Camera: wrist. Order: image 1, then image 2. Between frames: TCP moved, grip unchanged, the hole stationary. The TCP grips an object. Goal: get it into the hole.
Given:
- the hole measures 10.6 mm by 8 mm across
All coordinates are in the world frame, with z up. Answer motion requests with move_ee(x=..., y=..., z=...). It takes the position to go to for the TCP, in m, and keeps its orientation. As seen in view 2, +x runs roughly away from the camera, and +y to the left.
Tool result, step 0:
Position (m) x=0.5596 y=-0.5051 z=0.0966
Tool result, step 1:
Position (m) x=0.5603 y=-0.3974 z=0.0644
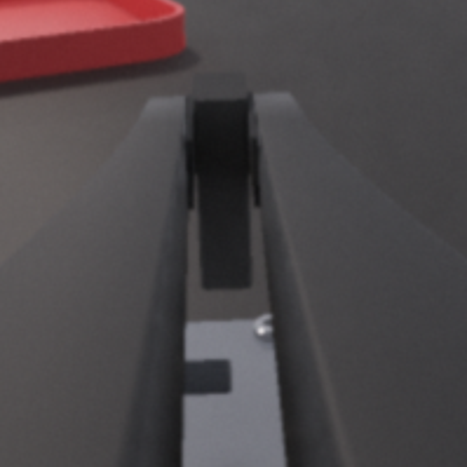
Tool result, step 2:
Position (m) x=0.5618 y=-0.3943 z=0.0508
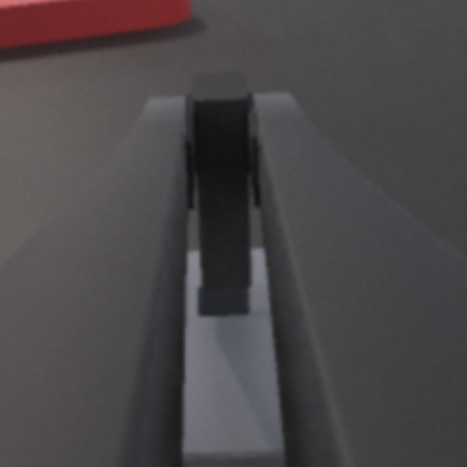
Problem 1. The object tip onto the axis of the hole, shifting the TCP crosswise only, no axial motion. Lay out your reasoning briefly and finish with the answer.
Now at x=0.5618 y=-0.3943 z=0.0508
Move by x=-0.0004 y=0.0006 z=0.0000
x: 0.5618 - 0.0004 = 0.5614
y: -0.3943 + 0.0006 = -0.3937
z: 0.0508 + 0.0000 = 0.0508
Answer: move_ee(x=0.5614, y=-0.3937, z=0.0508)
